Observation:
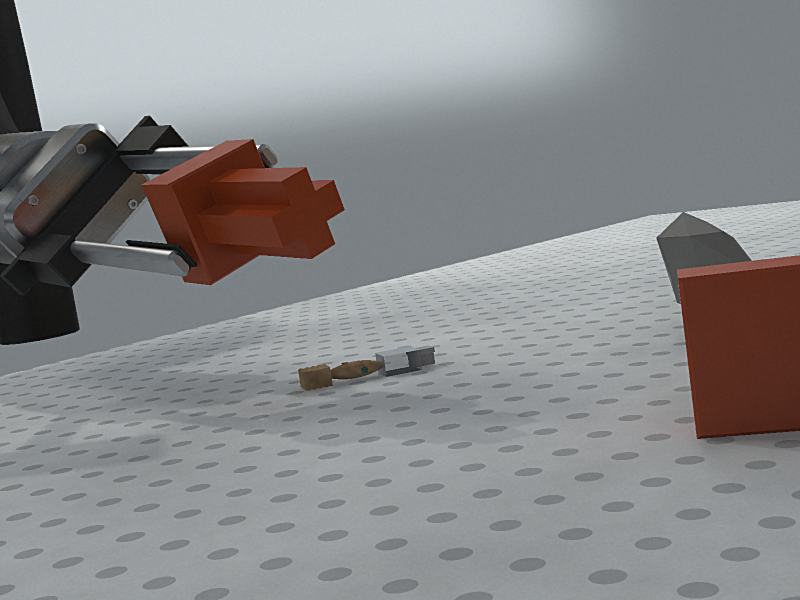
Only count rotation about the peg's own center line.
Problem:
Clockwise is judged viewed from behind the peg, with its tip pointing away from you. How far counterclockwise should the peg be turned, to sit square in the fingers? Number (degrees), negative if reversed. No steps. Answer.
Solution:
-20
